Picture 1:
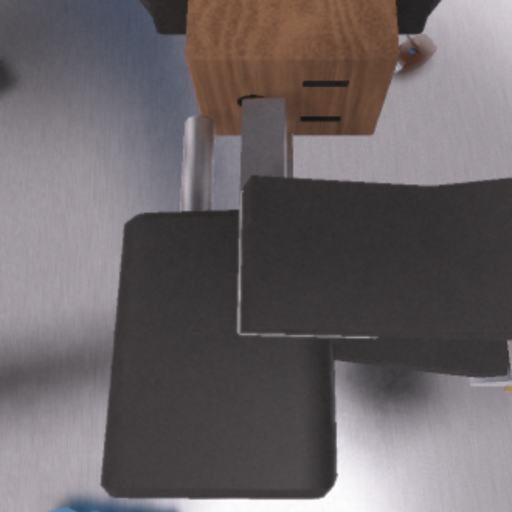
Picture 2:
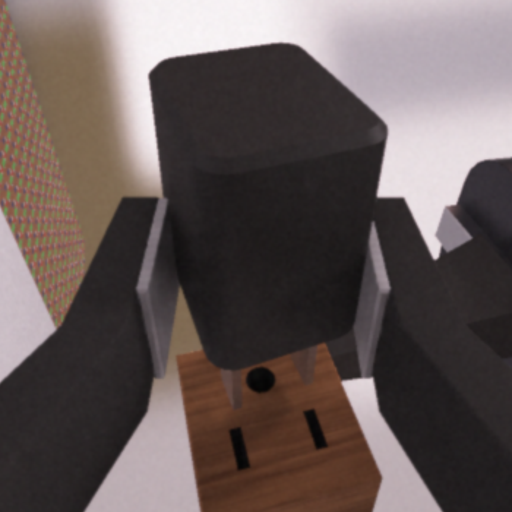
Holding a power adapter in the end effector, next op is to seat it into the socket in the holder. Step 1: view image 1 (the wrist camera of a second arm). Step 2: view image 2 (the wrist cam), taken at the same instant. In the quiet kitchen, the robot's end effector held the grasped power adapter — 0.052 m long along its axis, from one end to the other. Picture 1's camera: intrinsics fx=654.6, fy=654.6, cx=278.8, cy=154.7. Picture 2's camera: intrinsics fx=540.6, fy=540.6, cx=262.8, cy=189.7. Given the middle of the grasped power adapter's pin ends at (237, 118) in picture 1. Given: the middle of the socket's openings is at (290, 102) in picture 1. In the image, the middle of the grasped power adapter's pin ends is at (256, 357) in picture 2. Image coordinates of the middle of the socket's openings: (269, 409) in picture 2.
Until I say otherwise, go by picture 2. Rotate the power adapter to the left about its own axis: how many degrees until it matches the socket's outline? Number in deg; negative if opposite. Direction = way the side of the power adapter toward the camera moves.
+6

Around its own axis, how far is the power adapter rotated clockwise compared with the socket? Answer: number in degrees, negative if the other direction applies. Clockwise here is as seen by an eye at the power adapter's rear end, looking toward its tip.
-6

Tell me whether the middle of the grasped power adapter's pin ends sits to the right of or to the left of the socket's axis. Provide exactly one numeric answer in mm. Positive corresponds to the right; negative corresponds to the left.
-2.3

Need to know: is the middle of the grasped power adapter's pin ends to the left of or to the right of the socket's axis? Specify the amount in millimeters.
2.3 mm left

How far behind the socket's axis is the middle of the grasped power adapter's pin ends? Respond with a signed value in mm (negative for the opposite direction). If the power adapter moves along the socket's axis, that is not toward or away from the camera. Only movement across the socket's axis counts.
+8.1

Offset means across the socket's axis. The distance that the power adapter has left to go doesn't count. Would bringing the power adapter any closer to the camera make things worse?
No

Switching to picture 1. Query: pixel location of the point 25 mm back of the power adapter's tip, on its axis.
(232, 277)

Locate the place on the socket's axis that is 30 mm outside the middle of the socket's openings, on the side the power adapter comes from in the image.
(292, 292)

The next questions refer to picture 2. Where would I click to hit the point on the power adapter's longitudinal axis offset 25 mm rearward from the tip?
(257, 255)

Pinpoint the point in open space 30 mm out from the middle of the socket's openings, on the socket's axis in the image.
(272, 286)

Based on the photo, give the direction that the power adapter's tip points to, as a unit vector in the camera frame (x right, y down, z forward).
[-0.01, 0.80, 0.60]

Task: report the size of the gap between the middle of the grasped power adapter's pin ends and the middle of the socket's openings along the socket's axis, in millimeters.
2.8

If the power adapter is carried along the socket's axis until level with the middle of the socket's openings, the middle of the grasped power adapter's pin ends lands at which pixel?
(256, 367)

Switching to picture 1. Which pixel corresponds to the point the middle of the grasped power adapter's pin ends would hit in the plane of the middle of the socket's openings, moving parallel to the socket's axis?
(237, 102)
